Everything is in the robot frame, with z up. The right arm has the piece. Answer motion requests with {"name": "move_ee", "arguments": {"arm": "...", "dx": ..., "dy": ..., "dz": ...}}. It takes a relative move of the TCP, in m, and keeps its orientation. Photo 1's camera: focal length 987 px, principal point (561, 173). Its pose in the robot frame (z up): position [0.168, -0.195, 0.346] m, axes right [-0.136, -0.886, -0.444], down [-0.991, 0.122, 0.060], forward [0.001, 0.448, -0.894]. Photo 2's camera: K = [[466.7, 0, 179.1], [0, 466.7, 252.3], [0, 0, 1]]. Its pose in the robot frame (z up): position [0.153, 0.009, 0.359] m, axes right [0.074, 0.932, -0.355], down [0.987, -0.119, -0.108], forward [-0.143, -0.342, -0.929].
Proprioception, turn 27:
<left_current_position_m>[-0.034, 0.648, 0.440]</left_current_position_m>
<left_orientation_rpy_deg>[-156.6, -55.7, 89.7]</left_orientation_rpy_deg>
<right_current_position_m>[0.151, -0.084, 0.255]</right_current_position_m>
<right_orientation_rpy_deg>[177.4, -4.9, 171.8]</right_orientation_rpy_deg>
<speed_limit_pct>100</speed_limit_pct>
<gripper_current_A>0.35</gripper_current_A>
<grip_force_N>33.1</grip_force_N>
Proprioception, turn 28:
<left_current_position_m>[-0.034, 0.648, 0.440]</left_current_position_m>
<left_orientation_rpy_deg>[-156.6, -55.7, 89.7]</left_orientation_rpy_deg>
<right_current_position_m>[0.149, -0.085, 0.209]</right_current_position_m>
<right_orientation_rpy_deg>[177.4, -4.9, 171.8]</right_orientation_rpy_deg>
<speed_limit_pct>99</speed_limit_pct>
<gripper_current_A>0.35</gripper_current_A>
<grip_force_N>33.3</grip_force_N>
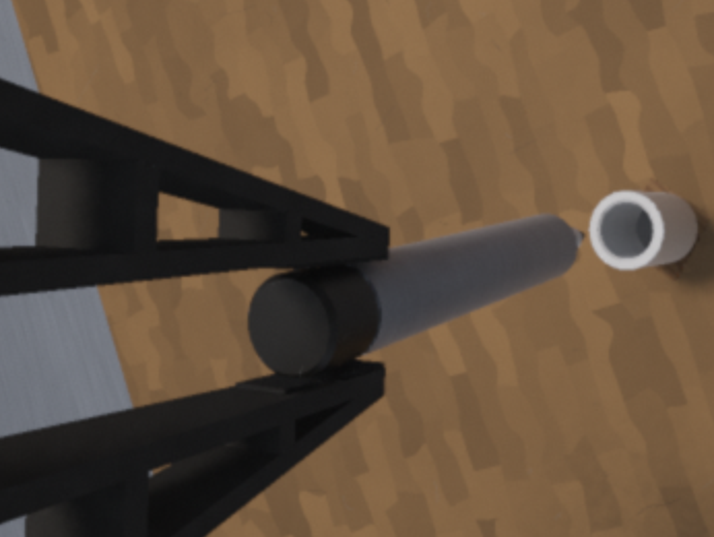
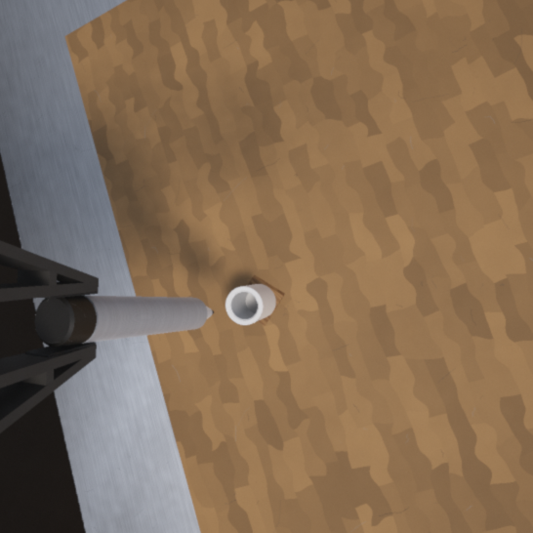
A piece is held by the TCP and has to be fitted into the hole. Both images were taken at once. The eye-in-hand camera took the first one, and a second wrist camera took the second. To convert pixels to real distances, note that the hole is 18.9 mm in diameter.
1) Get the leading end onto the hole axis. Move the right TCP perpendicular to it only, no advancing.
{"name": "move_ee", "arguments": {"arm": "right", "dx": 0.001, "dy": 0.005, "dz": 0.000}}
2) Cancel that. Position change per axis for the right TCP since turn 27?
[-0.002, -0.001, -0.046]
